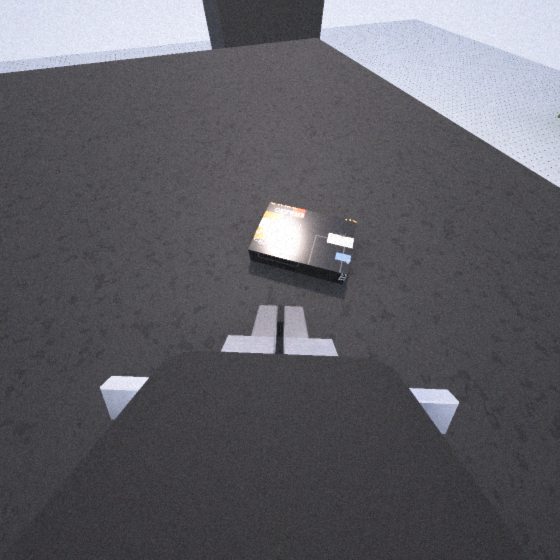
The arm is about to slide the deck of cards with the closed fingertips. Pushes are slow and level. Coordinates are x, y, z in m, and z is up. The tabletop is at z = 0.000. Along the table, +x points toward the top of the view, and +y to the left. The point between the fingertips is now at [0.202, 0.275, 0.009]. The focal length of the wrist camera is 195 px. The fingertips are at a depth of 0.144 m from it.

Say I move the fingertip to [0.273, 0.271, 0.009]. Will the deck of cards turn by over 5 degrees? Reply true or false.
true

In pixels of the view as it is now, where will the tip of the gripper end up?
[285, 237]

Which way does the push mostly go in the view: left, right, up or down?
up
